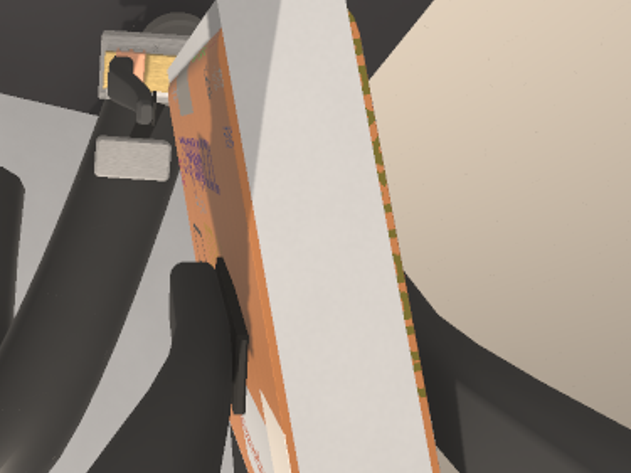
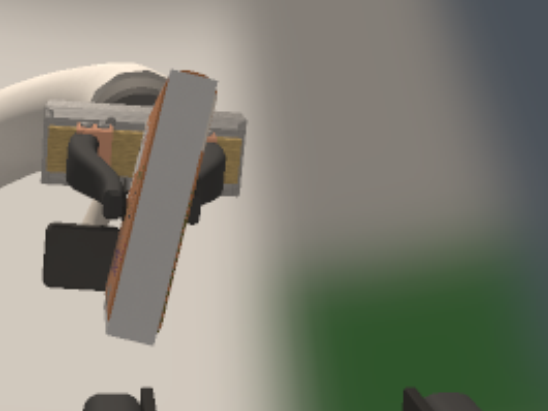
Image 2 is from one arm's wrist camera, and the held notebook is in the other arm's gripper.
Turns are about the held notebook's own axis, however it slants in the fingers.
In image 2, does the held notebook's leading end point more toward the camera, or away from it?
Toward
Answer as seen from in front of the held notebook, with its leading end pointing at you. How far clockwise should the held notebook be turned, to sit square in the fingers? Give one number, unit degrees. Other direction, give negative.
-10
